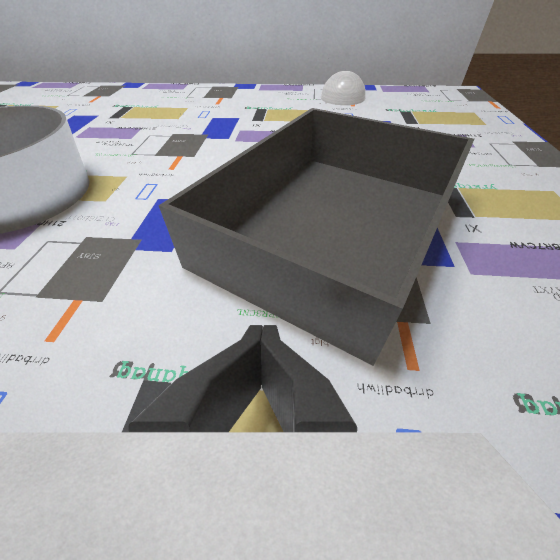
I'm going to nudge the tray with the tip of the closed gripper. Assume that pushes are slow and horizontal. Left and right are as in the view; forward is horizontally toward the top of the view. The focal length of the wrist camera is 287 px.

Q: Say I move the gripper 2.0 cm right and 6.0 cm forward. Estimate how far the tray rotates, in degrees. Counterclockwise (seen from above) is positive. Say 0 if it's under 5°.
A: 0

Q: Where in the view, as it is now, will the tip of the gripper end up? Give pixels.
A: [299, 260]
